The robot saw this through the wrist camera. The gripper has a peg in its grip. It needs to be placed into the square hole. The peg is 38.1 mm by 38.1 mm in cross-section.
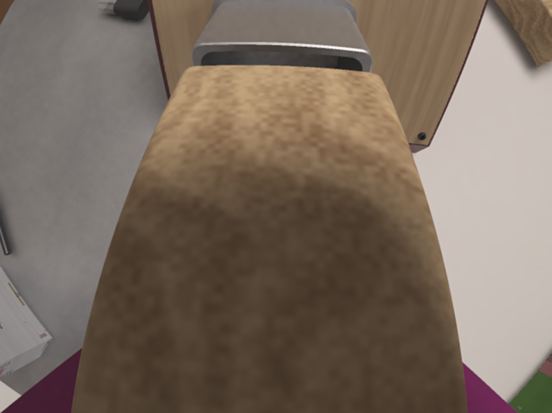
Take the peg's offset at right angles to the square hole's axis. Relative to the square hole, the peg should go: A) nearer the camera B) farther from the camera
B
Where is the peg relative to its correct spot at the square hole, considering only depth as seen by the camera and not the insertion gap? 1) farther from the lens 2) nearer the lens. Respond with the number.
2
